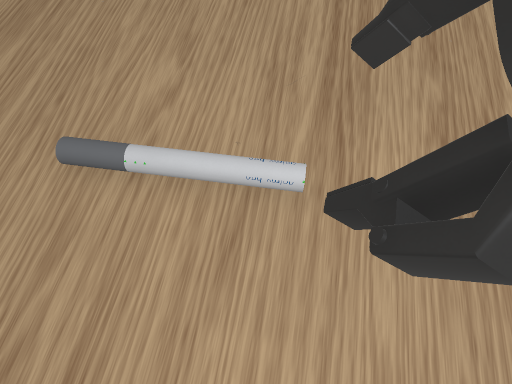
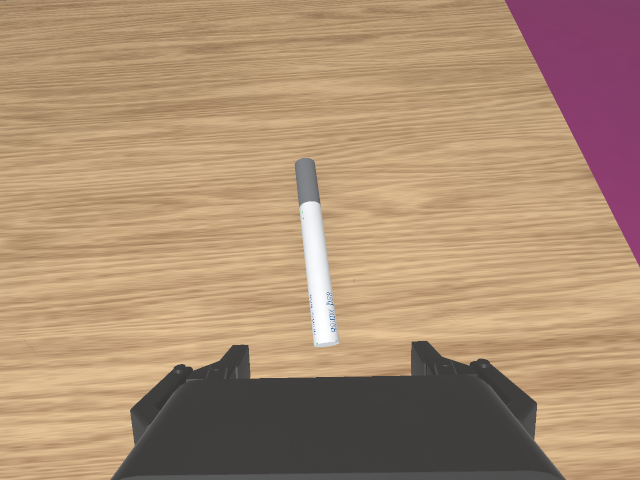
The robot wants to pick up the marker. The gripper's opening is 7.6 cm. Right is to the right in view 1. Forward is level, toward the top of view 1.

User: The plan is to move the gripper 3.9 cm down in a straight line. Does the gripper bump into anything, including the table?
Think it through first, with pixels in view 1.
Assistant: Path of the gripper's tip: [353, 122] to [334, 170]
Height above the table: 5.8 cm to 1.9 cm
Nothing is in the way.
Answer: No.
